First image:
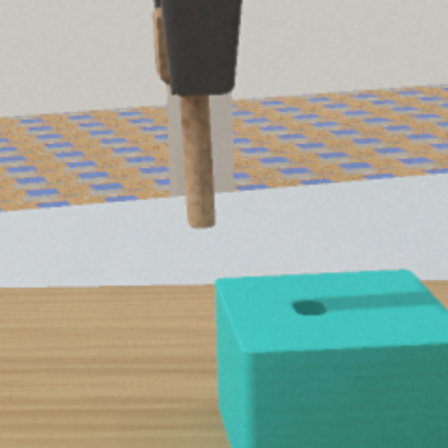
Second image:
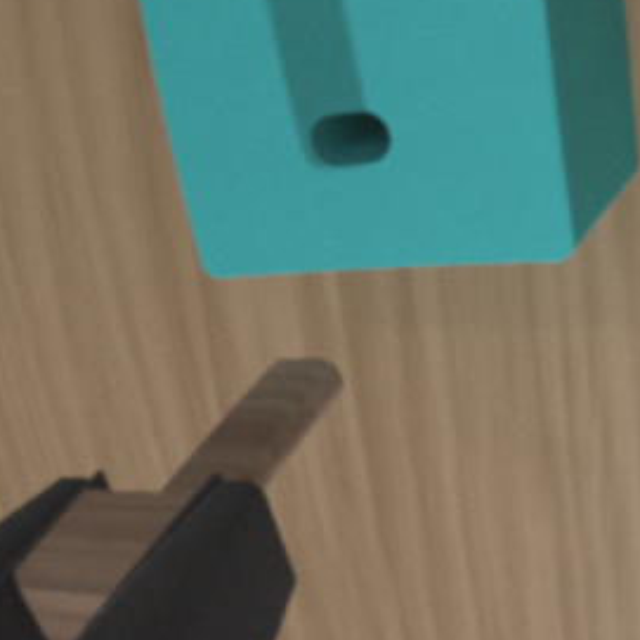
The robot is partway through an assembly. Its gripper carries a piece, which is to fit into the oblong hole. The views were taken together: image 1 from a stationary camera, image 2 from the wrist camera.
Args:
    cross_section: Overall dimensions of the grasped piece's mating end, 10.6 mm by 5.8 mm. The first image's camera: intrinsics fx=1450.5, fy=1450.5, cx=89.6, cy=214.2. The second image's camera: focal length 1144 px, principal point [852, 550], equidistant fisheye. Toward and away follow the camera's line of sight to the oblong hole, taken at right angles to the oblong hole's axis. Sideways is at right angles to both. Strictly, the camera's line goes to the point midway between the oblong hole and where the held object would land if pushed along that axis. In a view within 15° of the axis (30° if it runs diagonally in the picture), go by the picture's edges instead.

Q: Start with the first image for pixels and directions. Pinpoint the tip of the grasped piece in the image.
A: [201, 223]
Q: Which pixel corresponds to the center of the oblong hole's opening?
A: [309, 308]
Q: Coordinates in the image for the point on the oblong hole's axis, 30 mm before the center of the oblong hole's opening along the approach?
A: [308, 174]
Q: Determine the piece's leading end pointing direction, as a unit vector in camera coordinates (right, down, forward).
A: [0.07, 0.97, 0.22]
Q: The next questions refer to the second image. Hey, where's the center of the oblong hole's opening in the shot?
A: [349, 139]
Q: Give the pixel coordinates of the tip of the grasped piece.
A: [307, 377]
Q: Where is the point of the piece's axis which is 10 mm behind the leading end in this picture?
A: [268, 423]
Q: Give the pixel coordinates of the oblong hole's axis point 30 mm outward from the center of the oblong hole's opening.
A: [221, 231]
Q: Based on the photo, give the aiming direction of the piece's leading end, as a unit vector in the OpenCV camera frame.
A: [0.10, -0.63, 0.77]
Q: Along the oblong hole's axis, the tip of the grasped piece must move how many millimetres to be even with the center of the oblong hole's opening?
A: 20.0 mm
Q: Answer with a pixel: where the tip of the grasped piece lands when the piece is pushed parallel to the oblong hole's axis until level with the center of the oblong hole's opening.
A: [377, 304]
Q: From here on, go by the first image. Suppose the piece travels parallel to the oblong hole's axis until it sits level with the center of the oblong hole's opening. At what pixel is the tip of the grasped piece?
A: [203, 311]
